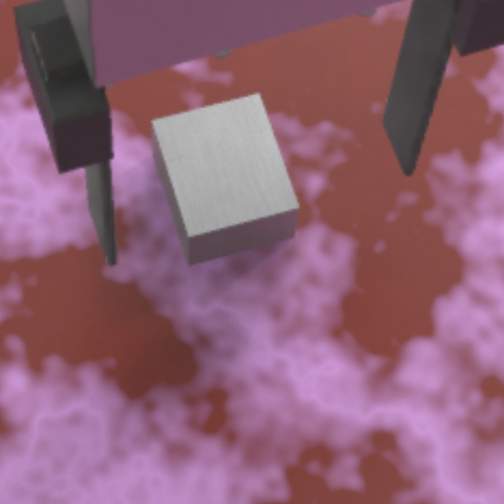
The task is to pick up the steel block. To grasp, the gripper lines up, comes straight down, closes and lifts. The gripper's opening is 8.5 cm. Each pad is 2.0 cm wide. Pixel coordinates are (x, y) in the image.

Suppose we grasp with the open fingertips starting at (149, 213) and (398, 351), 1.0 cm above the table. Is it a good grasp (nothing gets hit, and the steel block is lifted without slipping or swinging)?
No
